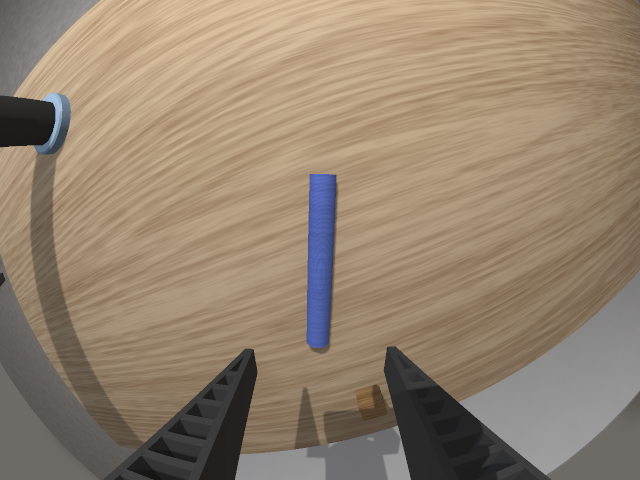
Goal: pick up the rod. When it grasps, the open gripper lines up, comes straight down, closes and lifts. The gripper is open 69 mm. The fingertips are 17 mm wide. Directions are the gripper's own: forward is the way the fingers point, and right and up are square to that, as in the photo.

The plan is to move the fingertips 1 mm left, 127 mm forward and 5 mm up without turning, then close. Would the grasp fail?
Yes.

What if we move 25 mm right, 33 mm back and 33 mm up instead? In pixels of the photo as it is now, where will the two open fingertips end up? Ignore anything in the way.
[293, 350] and [469, 336]

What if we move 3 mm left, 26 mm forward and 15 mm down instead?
[262, 353] and [369, 352]

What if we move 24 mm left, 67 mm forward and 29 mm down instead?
[247, 335] and [333, 336]

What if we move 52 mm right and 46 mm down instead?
[349, 415] and [450, 401]

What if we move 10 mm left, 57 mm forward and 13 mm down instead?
[260, 325] and [353, 325]

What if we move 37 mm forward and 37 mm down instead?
[272, 367] and [368, 366]

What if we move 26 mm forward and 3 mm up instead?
[263, 330] and [376, 328]

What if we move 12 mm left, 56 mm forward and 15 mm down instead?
[256, 328] and [350, 328]
